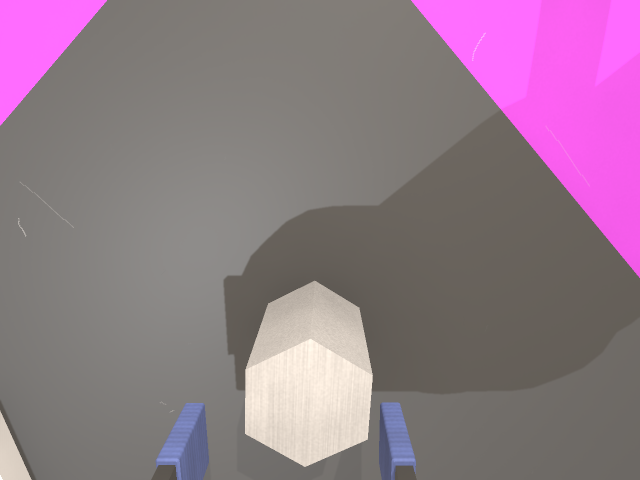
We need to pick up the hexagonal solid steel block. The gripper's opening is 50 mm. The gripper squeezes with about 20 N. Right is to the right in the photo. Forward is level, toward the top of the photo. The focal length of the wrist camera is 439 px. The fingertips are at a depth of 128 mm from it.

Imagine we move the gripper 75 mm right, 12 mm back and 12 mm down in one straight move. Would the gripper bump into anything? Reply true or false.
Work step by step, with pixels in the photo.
Path of the gripper's tip: [293, 432] to [529, 441]
Height above the table: 30 mm to 17 mm
After 21 mm, a finger hits the hexagonal solid steel block at [268, 446].
Answer: true
